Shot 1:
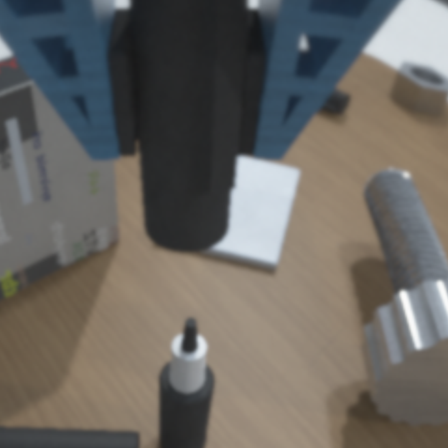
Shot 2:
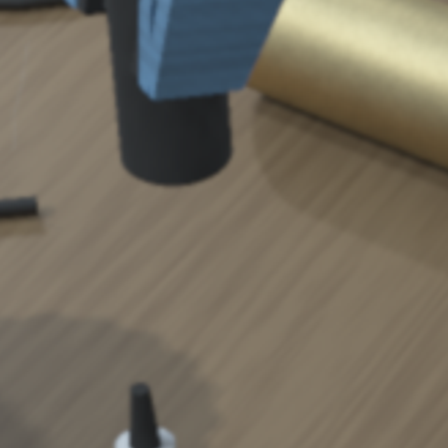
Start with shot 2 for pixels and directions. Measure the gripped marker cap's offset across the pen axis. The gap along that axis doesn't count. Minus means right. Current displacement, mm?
-7 mm
